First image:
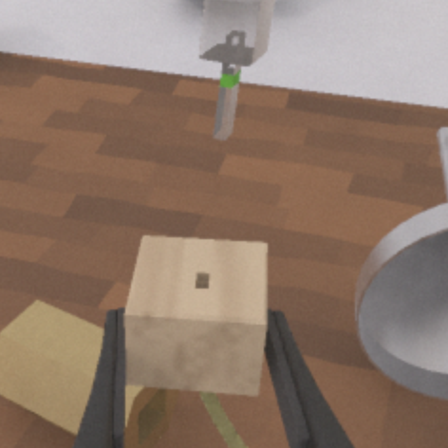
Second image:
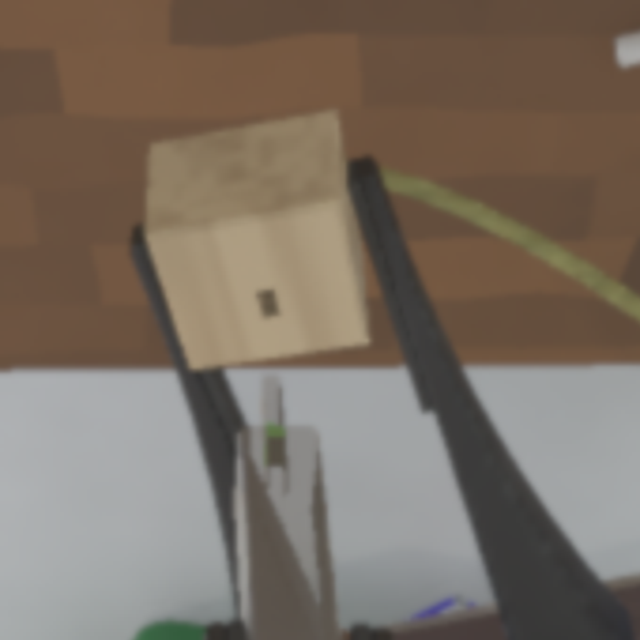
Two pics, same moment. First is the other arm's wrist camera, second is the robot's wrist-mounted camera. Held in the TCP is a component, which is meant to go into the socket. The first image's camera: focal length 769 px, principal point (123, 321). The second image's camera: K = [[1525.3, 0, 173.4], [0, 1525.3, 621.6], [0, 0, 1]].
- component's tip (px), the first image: (222, 136)
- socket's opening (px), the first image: (202, 280)
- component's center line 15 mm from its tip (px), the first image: (235, 39)
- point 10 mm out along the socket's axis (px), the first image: (205, 231)
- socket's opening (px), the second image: (268, 303)
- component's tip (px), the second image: (269, 389)
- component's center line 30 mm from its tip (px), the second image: (285, 589)
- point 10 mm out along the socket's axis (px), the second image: (268, 363)
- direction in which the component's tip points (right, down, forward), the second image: [-0.01, -0.75, 0.66]
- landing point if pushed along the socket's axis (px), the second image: (268, 247)
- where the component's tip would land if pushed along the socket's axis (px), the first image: (215, 251)

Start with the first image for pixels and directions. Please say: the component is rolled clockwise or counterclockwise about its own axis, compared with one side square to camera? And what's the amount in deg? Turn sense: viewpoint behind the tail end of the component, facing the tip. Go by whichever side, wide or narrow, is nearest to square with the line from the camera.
Unclear from this view: somewhere between 24.0° clockwise and 6.0° counterclockwise. A closer look or another angle would help.

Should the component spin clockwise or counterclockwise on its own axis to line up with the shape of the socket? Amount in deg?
Can't tell exactly from this view: probably between 4.0° counterclockwise and 34.0° counterclockwise. A closer look or another angle would help.

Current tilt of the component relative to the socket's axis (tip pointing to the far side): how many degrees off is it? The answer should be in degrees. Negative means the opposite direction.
-6.9

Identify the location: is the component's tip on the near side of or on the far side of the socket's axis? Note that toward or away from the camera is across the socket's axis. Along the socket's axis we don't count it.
far side

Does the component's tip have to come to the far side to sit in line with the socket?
no

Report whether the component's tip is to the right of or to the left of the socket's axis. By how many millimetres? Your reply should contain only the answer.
right, 2.0 mm

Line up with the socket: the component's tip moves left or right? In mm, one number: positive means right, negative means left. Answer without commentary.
-2.0

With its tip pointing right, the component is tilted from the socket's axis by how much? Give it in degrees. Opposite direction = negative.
-4.0

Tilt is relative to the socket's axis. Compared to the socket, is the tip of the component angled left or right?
Left.

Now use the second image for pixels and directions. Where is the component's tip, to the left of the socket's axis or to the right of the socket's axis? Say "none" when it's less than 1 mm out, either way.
none
